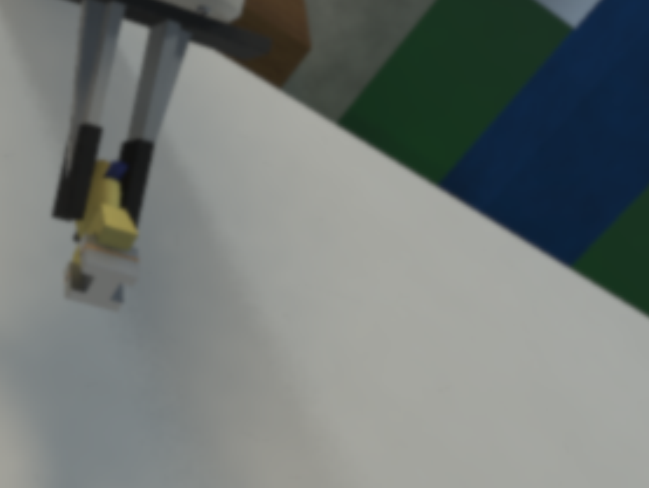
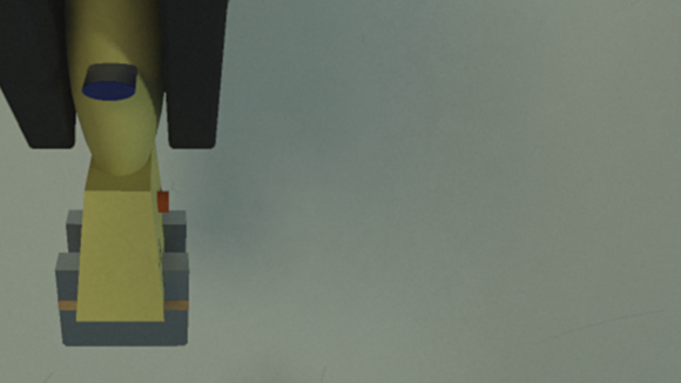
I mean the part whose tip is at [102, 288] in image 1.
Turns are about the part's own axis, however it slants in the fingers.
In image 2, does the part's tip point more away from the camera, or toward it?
away
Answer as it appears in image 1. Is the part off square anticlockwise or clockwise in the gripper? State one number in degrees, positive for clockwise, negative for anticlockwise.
2
